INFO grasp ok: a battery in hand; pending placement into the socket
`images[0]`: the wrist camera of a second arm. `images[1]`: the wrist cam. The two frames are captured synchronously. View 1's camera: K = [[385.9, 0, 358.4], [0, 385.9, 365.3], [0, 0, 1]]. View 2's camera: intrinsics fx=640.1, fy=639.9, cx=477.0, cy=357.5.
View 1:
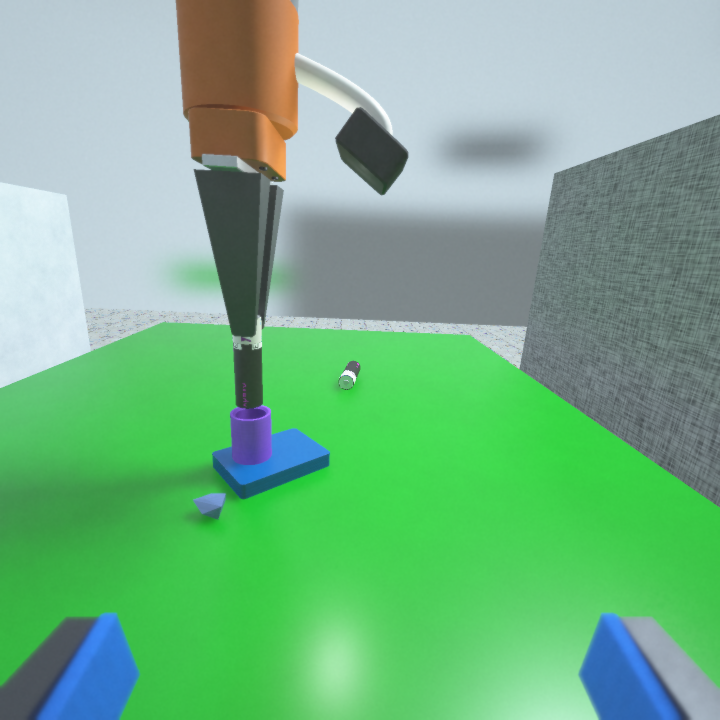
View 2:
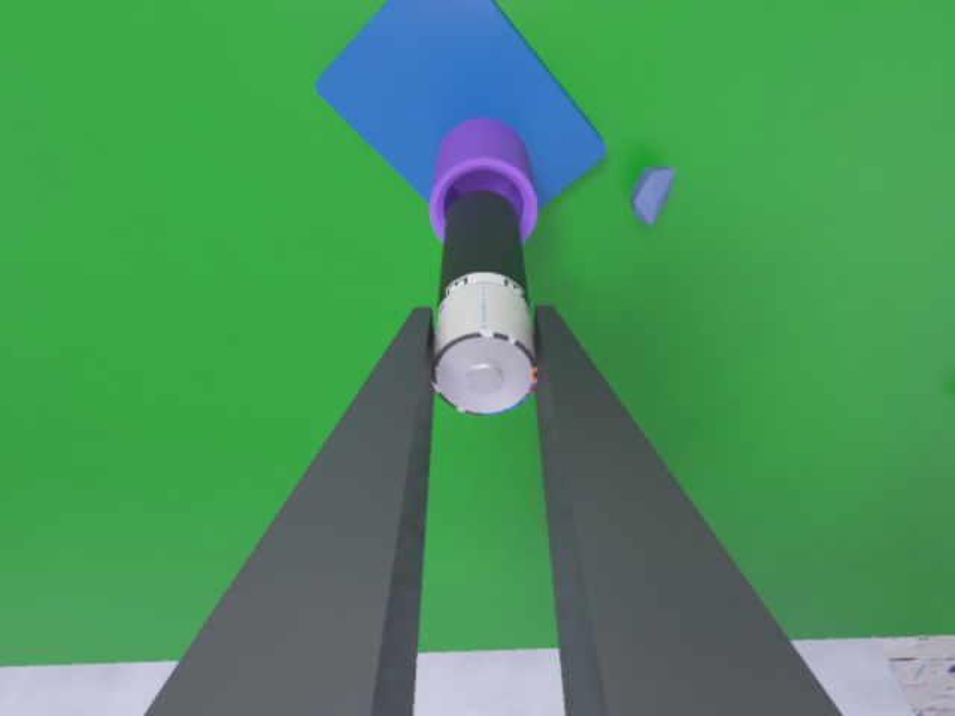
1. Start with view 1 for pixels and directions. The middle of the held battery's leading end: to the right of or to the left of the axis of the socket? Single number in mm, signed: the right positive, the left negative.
-0.8

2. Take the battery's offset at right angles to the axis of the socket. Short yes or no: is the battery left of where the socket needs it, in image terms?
Yes
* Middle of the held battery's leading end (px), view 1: (249, 403)
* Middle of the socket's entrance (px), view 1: (250, 412)
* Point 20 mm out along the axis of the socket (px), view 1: (250, 388)
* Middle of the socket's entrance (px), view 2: (483, 211)
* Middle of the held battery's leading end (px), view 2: (482, 224)
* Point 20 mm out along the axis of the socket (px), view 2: (484, 242)
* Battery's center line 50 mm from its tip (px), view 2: (483, 320)
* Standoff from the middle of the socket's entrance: 6.9 mm
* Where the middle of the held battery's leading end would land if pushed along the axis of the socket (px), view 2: (482, 214)
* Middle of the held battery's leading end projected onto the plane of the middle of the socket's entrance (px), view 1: (249, 411)

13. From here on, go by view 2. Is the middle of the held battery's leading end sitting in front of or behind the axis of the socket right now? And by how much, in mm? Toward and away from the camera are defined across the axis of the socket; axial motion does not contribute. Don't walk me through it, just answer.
Behind, 0.9 mm

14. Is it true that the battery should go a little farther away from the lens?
No
